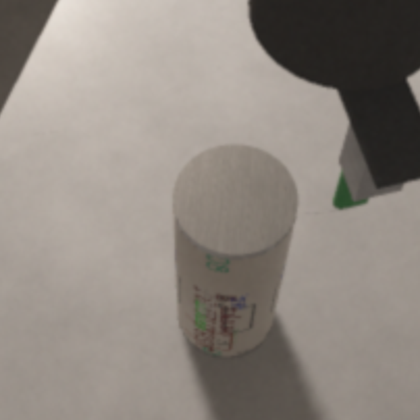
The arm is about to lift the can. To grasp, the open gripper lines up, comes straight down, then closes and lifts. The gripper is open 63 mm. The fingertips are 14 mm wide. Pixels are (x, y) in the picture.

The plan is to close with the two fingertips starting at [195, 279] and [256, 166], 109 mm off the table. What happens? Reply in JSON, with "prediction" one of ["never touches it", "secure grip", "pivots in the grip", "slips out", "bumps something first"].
{"prediction": "secure grip"}
